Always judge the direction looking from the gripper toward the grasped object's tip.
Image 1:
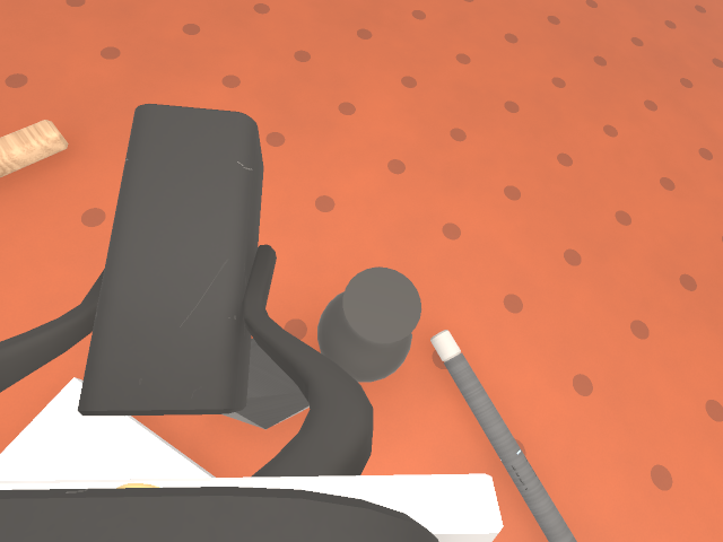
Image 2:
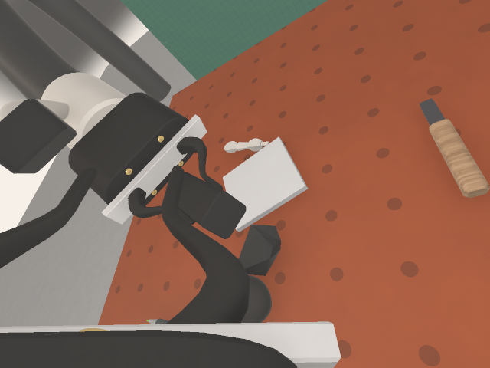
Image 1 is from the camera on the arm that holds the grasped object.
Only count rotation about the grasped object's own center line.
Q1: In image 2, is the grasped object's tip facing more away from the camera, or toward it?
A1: toward

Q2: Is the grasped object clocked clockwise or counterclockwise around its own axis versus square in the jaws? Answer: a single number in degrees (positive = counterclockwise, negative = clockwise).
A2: -9
